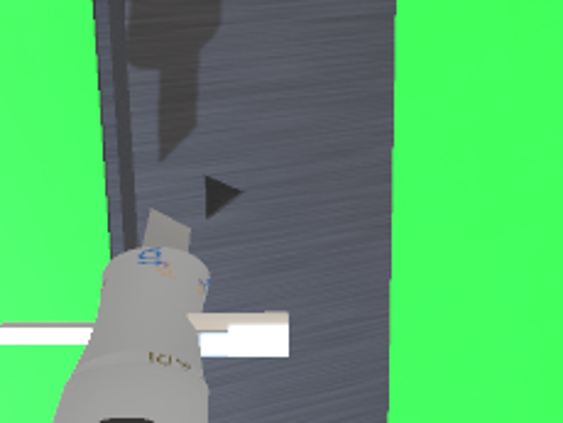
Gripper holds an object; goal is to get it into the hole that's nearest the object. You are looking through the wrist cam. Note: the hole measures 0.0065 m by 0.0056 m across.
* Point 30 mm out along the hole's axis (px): (309, 265)
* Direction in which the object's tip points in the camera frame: [0.00, -0.28, 0.96]
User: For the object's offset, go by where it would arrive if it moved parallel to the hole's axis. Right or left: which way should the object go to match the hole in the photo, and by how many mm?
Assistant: Right, 11.6 mm
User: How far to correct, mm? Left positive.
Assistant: -11.6 mm
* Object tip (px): (164, 228)
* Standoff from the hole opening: 10.2 mm
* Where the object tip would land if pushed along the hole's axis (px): (143, 206)
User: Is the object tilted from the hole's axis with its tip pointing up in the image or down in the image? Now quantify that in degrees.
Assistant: 1 deg up
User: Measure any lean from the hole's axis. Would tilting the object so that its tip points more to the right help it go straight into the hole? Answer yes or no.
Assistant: no
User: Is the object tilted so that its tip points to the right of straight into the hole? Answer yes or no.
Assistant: yes
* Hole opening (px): (219, 195)
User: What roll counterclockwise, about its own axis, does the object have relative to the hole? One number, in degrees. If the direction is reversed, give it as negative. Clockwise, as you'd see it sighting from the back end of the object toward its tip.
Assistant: -1
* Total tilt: 21 deg
